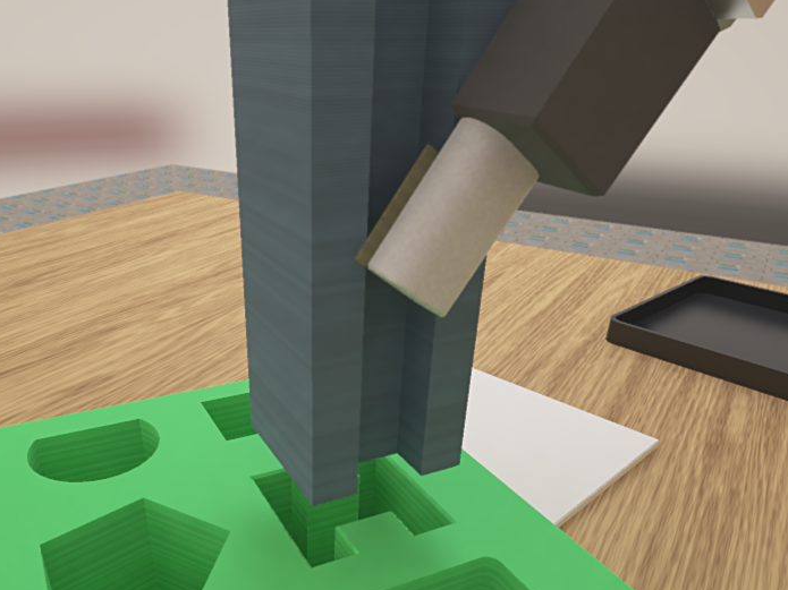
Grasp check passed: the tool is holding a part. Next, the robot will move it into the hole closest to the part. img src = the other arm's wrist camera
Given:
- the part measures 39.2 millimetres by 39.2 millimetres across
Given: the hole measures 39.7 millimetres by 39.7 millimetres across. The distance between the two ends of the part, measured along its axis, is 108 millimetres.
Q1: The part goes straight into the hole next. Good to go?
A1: Yes. It's lined up and straight, so push it straight in.
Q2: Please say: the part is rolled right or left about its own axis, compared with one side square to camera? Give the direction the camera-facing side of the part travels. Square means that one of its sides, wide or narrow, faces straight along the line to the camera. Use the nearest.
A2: right
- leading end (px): (350, 448)
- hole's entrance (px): (348, 498)
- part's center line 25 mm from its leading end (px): (353, 358)
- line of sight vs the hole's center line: 54°
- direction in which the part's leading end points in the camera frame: [0.00, 0.86, 0.51]
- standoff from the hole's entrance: 15.9 mm
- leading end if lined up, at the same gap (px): (350, 448)
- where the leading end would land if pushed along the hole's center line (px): (348, 498)
